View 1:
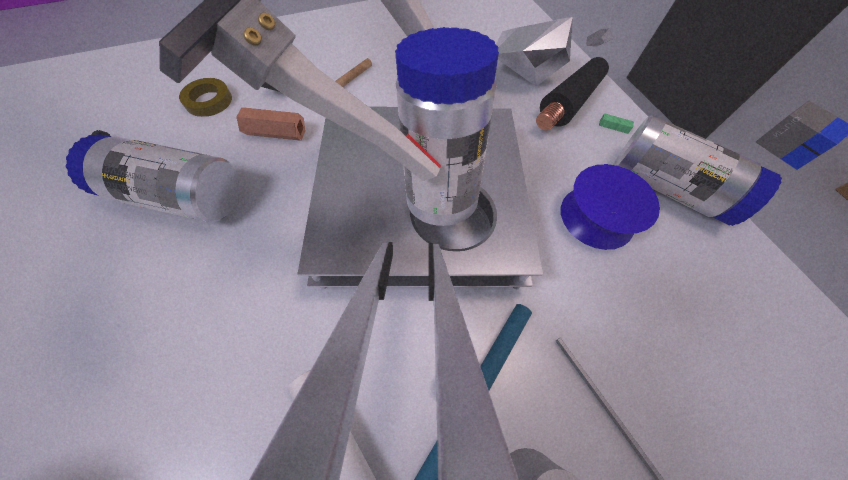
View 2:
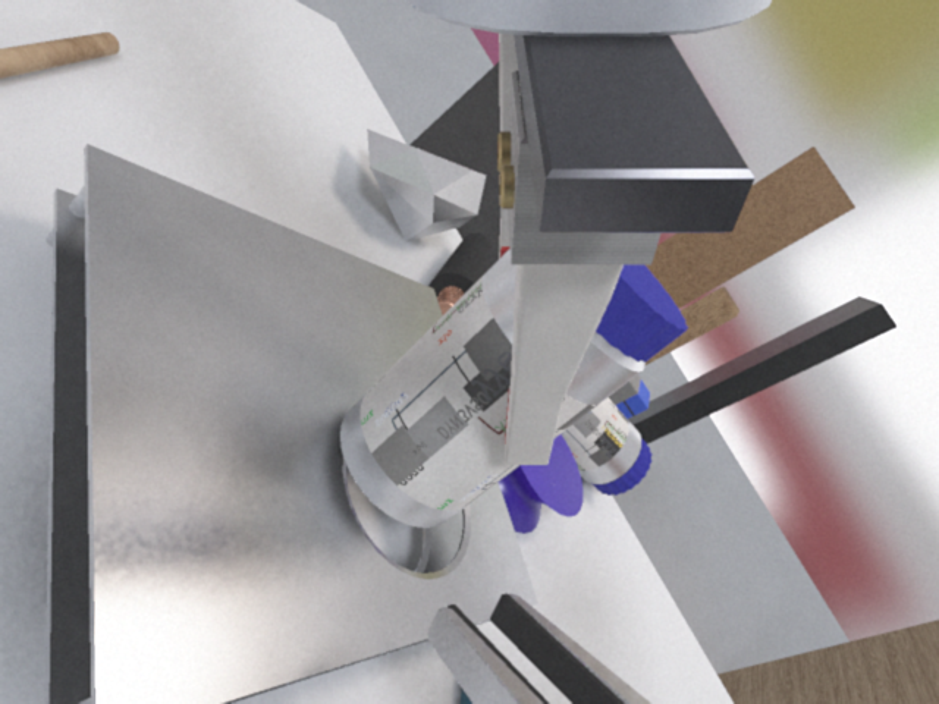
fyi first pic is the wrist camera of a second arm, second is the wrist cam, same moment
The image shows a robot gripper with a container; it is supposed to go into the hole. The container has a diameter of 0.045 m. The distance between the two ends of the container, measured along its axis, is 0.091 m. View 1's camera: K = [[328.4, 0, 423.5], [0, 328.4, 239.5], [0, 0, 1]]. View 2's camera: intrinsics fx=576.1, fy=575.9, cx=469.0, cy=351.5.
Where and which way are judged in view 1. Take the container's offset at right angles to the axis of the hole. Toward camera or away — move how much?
5 mm toward the camera.
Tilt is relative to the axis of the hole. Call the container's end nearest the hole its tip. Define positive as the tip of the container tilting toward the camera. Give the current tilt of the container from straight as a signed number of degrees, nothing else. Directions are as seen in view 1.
8
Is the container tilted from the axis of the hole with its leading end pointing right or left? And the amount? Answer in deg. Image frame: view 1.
Right, 4°
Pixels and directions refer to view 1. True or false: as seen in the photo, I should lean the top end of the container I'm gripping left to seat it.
False
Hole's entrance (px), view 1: (453, 212)
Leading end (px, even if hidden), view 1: (442, 200)
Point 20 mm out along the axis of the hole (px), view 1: (457, 193)
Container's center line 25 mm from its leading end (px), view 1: (443, 170)
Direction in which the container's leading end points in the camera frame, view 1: [0.02, 0.59, 0.81]
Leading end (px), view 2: (398, 463)
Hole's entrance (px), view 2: (412, 488)
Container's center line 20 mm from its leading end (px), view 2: (440, 427)
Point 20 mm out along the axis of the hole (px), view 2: (459, 463)
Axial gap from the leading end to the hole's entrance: 3 mm
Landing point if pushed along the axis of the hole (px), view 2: (391, 468)
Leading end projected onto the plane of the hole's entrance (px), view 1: (441, 203)
